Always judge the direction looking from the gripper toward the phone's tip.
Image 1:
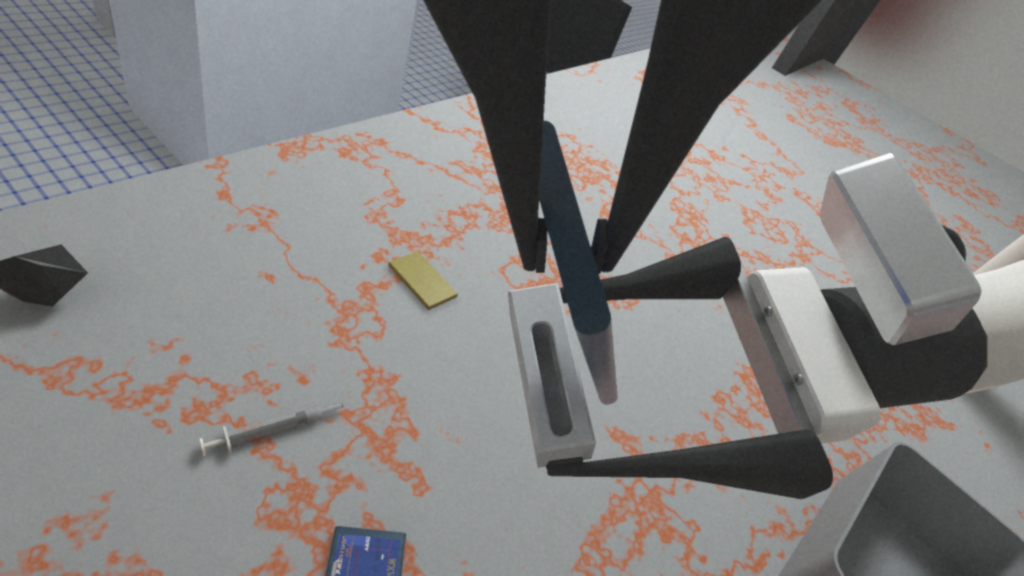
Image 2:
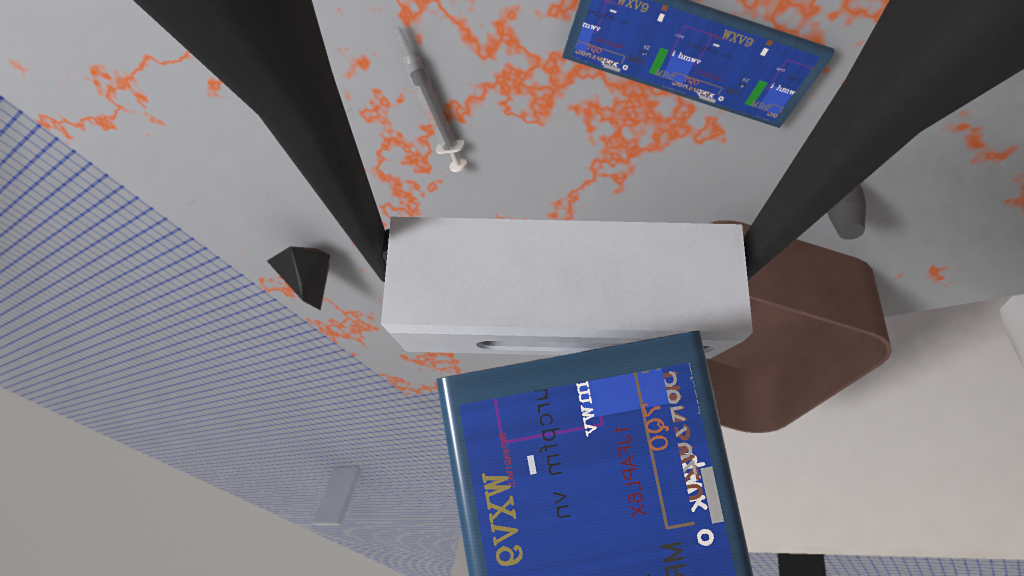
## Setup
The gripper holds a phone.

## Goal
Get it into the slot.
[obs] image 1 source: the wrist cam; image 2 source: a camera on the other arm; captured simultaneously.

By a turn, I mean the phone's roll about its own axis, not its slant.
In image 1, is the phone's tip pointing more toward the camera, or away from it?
Away

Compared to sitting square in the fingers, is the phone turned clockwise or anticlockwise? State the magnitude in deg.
Anticlockwise, 14.3°
